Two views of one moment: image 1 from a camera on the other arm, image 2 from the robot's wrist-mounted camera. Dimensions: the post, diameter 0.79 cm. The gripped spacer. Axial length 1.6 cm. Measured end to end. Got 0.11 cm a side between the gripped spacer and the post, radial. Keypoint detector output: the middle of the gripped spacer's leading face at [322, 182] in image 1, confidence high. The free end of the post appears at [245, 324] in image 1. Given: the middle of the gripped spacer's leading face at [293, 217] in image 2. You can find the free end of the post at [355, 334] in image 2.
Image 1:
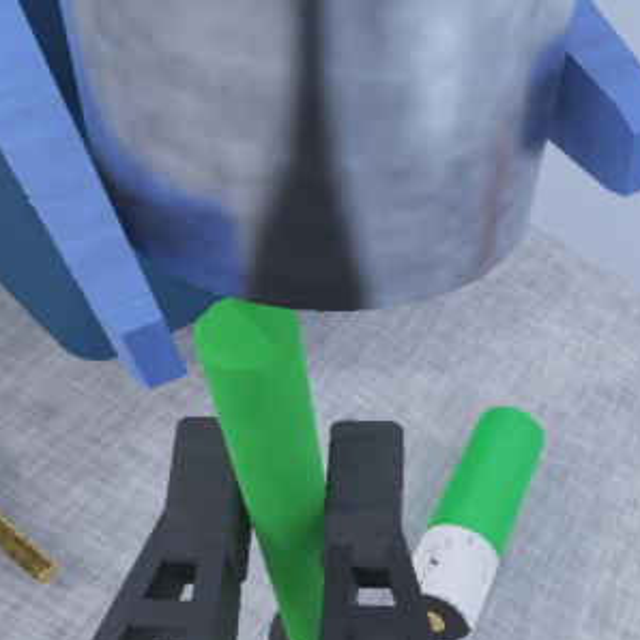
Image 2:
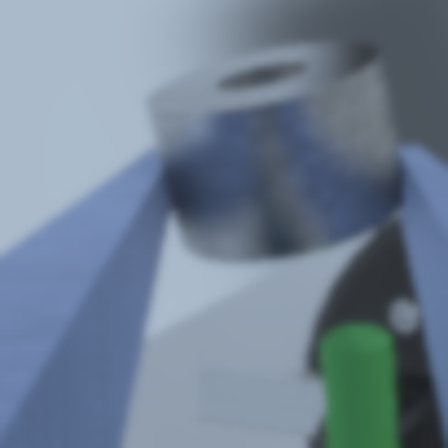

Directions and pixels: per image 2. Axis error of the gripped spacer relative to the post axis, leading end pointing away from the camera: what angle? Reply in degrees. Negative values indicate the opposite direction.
3.6
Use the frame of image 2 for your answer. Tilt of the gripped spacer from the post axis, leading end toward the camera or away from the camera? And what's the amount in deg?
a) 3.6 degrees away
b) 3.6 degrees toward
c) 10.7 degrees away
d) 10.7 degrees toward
a
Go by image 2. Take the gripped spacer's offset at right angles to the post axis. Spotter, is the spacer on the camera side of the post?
No
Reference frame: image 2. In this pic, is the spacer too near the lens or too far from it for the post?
Too far
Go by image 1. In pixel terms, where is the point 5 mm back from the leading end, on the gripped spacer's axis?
[322, 100]
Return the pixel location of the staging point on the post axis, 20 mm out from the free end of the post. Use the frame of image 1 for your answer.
[181, 59]
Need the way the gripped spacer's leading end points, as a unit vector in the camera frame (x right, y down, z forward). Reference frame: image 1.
[-0.10, 0.62, 0.77]
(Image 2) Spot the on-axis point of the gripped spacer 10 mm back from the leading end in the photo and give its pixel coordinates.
[274, 132]
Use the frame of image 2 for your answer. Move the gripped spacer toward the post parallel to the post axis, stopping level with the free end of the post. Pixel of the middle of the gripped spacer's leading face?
[301, 326]
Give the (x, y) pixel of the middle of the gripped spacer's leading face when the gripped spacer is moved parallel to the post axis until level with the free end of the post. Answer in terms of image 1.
[339, 333]
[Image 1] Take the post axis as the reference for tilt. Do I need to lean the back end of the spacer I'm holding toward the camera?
Yes.
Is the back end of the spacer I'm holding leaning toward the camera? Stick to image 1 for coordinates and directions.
No.
